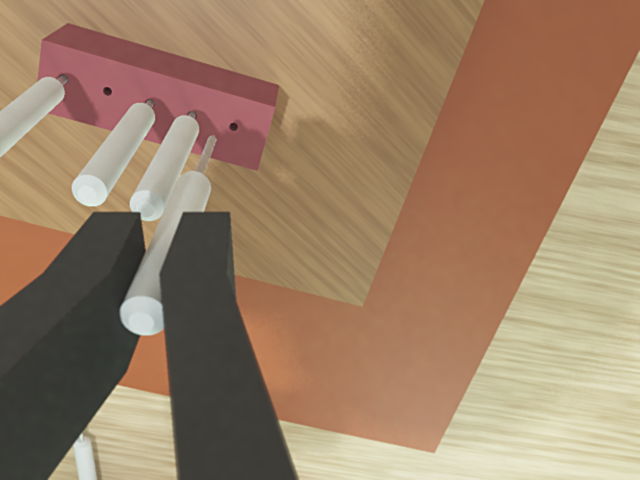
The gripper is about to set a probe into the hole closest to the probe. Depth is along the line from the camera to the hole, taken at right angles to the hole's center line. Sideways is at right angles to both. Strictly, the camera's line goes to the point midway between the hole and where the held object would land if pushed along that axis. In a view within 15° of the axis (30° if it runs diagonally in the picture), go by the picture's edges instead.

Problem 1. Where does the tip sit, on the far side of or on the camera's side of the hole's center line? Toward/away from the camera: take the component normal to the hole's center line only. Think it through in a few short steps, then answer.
Tip at (213, 135), hole at (233, 126)
Gap along the axis ≈ 27.1 mm
Pushed straight in, it lands at (224, 106)
Its miss has a component of 15.9 px towards the camera
Scale that way ≈ 2.85 px/mm
Offset = 15.9 / 2.85 = 5.6 mm
Final answer: camera's side
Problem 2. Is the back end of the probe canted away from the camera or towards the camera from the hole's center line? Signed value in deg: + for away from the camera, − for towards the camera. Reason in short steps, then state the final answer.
If it were straight, the probe would be seen about 22° from end-on
It's seen about 22° from end-on
Its back end leans 22 - 22 = 0°
Final answer: 0
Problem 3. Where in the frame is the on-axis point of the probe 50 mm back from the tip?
(185, 209)
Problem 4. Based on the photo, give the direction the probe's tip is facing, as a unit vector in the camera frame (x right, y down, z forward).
[0.00, -0.48, 0.88]
